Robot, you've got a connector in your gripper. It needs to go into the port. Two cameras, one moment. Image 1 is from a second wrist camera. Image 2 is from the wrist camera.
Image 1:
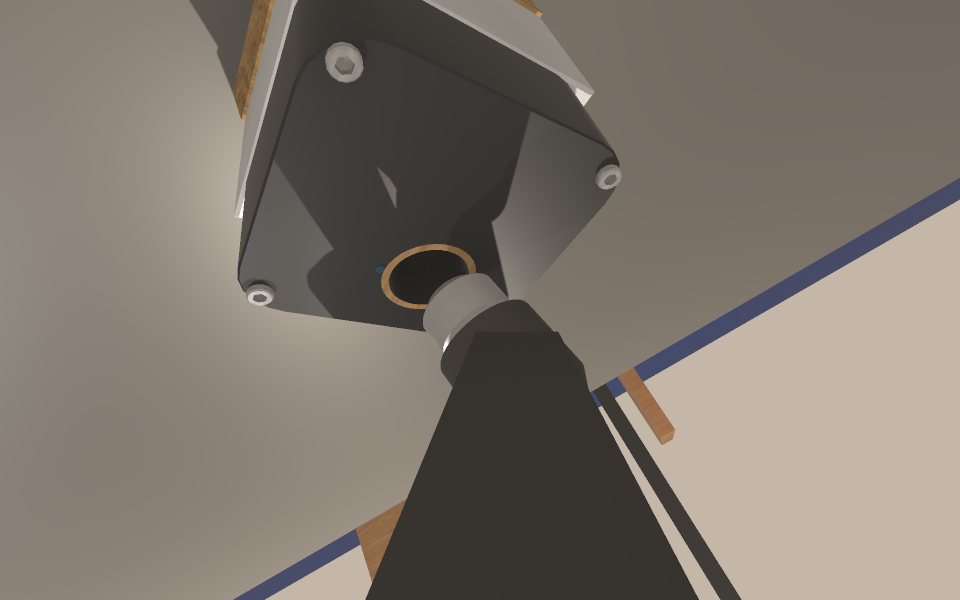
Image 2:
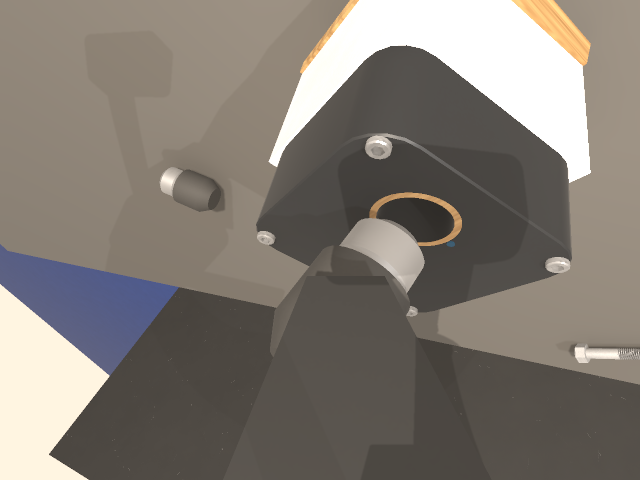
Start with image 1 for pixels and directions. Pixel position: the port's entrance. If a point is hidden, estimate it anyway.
(429, 278)
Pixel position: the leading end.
(452, 297)
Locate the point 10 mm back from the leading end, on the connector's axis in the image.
(476, 327)
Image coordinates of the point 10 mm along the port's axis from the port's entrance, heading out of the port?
(437, 312)
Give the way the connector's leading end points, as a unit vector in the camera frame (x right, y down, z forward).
[-0.57, -0.66, 0.49]
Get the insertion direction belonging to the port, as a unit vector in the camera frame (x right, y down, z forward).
[-0.24, -0.76, 0.60]
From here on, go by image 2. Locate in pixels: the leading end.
(393, 239)
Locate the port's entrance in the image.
(414, 221)
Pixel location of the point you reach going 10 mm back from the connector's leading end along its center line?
(372, 269)
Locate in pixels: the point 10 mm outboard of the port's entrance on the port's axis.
(408, 256)
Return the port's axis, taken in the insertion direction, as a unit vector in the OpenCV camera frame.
[0.24, -0.84, 0.49]
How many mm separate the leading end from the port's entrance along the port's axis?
6 mm
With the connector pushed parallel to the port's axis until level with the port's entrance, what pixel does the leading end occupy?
(397, 217)
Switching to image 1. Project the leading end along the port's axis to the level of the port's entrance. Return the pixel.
(447, 276)
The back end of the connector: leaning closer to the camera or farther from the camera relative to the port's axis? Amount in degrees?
3° farther
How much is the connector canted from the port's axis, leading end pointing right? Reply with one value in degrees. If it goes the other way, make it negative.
-21
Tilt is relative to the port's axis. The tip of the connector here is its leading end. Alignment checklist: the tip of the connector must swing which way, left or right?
right
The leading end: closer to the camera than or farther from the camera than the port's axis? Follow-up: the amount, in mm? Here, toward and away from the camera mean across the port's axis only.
1 mm farther
